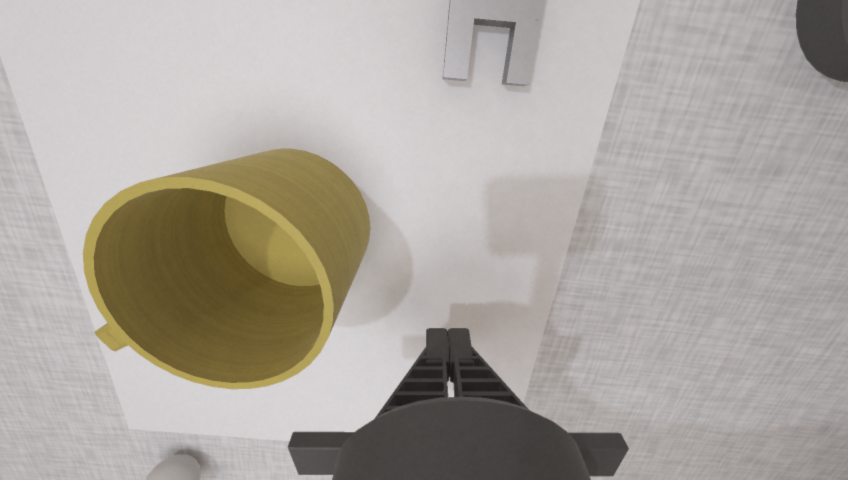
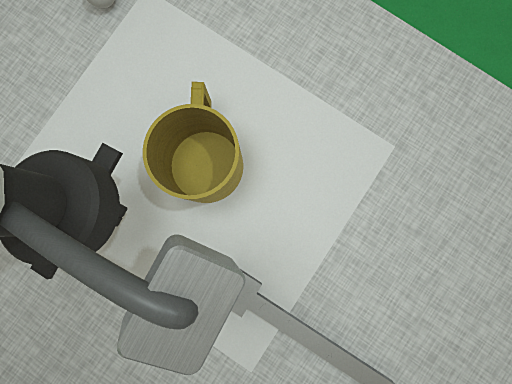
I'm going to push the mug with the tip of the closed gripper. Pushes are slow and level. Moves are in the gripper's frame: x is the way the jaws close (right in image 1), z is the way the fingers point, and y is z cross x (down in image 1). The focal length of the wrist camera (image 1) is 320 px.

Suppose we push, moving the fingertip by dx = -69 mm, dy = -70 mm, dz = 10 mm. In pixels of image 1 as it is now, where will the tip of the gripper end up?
(287, 202)

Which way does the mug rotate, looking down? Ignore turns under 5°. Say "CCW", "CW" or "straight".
CCW
